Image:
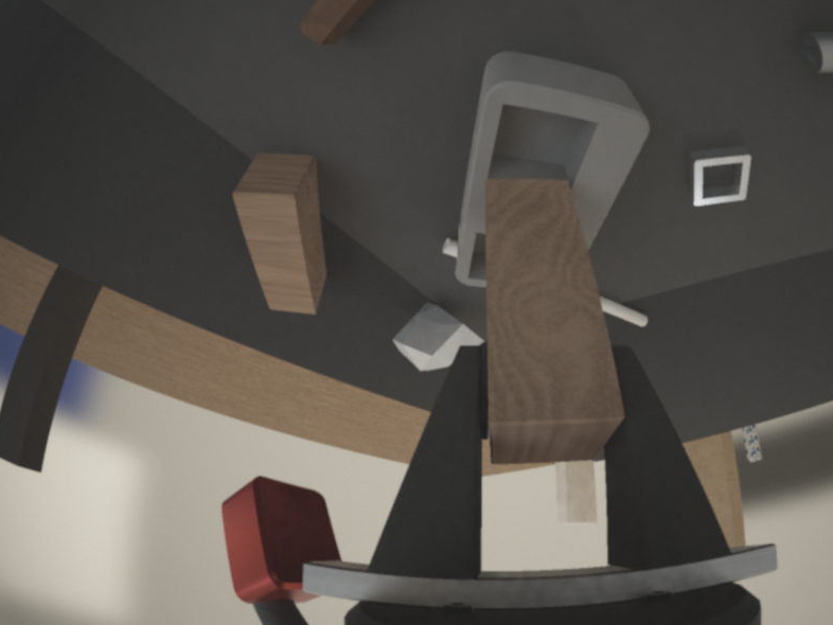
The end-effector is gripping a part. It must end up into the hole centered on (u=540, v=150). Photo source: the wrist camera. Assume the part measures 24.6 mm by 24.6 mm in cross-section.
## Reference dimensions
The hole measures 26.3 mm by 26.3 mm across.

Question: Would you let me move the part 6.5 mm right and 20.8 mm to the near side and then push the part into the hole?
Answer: Not yet. Tilt the part's tail end 2 degrees left and 5 degrees to the far side, pivoting on its tip. Roll it 10 degrees clockwise, as seen from its tail end. Then make that move, and push it straight in.
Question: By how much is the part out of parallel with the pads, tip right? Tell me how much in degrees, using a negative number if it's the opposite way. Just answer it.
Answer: -1
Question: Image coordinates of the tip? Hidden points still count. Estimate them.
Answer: [524, 210]
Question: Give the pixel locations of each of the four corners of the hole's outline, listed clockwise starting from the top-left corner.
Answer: [502, 103], [598, 123], [570, 191], [487, 178]
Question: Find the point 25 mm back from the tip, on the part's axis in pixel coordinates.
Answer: [531, 264]
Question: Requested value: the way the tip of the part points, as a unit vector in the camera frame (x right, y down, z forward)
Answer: [-0.03, -0.86, 0.52]
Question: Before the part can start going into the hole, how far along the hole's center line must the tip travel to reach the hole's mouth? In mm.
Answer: 2.6 mm
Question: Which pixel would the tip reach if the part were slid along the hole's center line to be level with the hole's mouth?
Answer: [524, 205]
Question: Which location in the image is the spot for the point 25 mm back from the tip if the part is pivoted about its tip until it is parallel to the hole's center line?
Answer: [528, 269]
